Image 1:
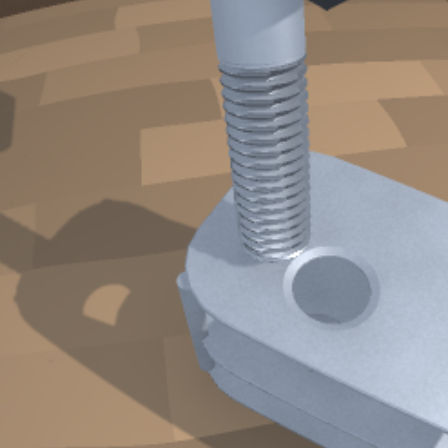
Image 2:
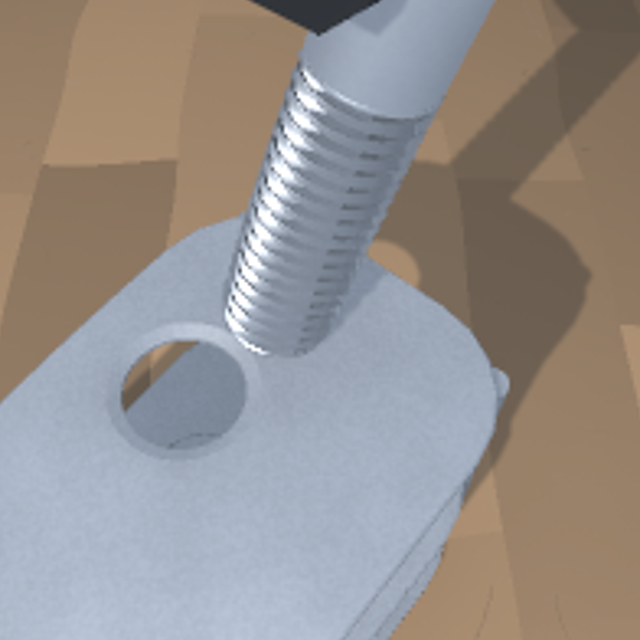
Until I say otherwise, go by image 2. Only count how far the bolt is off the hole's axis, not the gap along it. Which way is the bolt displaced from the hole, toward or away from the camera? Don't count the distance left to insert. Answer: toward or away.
away
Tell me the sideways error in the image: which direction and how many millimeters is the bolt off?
Right, 13.6 mm
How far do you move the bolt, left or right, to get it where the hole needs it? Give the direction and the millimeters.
13.6 mm left
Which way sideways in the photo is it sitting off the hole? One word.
right
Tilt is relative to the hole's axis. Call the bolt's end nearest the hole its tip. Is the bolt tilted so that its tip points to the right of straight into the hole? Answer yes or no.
no
